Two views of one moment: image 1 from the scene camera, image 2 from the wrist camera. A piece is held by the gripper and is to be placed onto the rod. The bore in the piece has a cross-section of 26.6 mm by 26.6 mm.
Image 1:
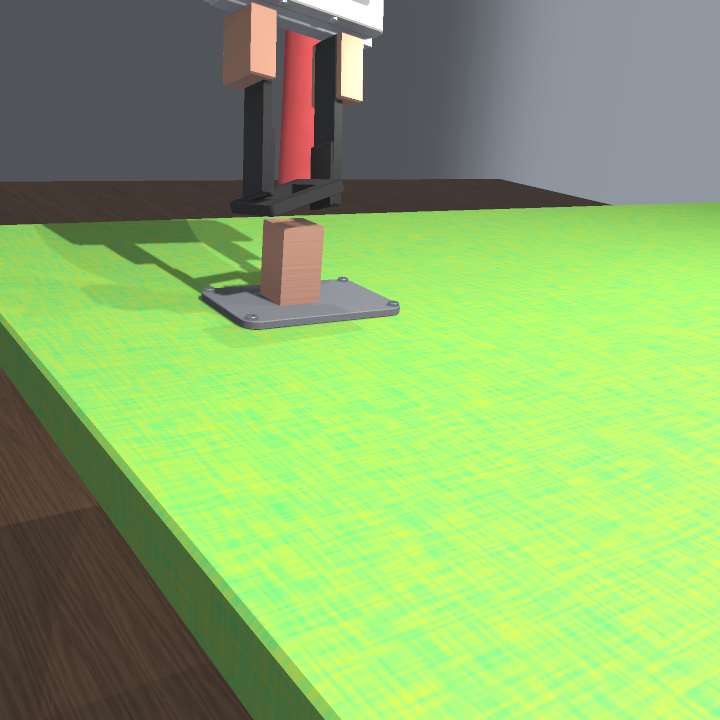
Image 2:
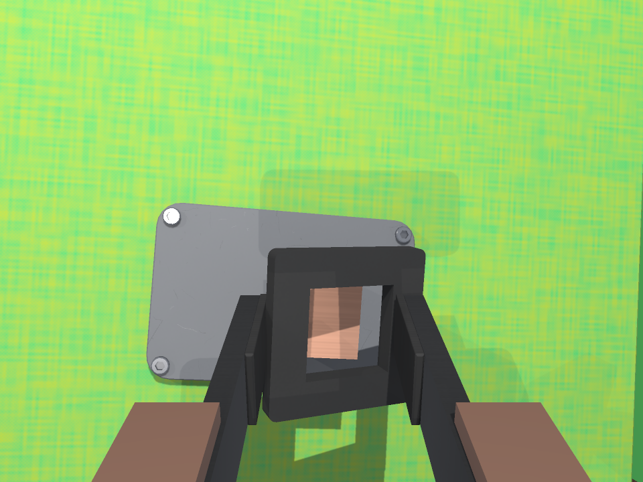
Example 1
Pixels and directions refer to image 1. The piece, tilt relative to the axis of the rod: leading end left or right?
right

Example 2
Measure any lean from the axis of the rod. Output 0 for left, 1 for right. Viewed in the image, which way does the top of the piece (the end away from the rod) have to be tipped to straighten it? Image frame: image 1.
1

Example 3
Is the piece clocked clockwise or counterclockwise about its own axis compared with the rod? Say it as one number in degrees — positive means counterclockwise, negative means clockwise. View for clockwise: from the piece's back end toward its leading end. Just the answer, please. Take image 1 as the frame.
4

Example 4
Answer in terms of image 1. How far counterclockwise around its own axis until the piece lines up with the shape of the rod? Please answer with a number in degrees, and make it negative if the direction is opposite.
-4

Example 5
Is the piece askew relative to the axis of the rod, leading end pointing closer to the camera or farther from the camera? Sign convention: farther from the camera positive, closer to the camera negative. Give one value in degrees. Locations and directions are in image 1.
1

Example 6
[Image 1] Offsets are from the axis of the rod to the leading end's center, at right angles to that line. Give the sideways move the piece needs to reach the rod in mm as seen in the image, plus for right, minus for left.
+4 mm

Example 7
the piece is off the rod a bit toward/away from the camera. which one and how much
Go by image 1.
toward, 1 mm

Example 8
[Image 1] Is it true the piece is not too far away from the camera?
Yes
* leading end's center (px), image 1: (287, 202)
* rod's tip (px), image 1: (293, 222)
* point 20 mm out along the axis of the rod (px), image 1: (295, 186)
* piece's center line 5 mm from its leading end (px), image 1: (285, 193)
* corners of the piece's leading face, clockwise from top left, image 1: (230, 213), (300, 189), (346, 190), (273, 217)
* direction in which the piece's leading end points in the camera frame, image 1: [0.22, 0.91, 0.37]
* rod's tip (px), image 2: (321, 317)
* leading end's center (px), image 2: (341, 326)
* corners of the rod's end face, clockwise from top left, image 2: (284, 275), (362, 280), (357, 359), (278, 356)
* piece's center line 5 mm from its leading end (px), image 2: (348, 331)
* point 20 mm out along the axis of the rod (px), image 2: (332, 326)
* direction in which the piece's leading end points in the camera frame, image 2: [-0.41, -0.14, 0.90]
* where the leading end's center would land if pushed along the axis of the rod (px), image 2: (334, 321)
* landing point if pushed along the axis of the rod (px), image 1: (286, 222)

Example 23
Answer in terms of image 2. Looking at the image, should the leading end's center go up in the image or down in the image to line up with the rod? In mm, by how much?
up, 1 mm

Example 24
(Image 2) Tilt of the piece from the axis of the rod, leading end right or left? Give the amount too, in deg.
left, 15°

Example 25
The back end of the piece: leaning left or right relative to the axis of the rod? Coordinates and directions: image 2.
right
